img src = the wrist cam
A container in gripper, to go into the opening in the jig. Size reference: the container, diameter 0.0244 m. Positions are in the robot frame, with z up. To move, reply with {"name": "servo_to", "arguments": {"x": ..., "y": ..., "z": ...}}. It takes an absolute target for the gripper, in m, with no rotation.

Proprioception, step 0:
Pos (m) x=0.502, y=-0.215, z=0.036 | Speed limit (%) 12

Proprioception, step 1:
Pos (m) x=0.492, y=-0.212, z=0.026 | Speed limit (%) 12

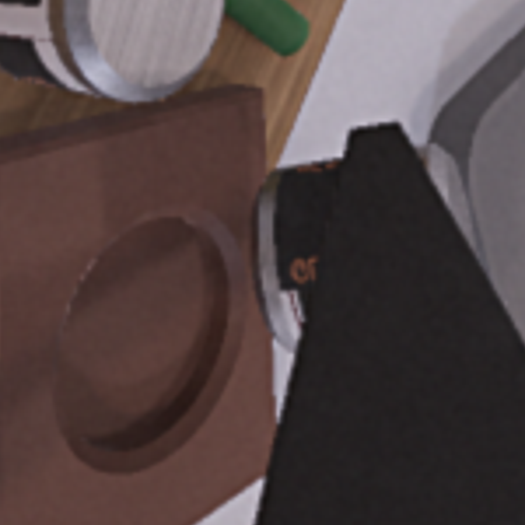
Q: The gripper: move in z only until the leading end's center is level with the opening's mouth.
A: {"name": "servo_to", "arguments": {"x": 0.492, "y": -0.212, "z": 0.014}}

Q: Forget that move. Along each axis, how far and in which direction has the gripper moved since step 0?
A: x=-0.010, y=0.003, z=-0.010
